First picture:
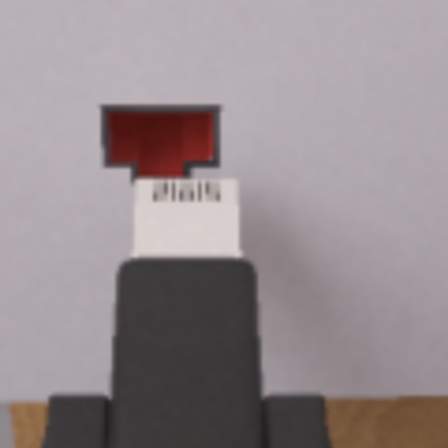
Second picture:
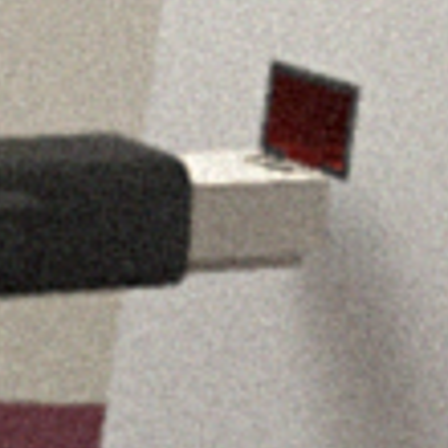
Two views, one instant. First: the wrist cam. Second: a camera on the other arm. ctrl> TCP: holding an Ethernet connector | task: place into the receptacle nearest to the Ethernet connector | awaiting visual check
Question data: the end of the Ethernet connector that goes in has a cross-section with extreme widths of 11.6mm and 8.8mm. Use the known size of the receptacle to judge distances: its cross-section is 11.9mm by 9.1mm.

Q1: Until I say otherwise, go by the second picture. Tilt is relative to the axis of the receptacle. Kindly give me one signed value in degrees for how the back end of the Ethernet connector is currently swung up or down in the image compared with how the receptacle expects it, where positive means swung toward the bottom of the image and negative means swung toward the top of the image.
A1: +5°
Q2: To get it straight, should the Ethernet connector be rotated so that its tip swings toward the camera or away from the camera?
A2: Away from the camera
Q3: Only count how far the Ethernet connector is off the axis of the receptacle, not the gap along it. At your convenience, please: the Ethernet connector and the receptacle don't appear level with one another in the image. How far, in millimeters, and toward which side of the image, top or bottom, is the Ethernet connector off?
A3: Toward the bottom, 7.3 mm
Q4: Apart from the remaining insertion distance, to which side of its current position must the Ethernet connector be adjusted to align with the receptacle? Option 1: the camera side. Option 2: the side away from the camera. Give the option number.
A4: 2
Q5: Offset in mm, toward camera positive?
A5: 1.7 mm
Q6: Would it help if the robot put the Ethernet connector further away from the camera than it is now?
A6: Yes
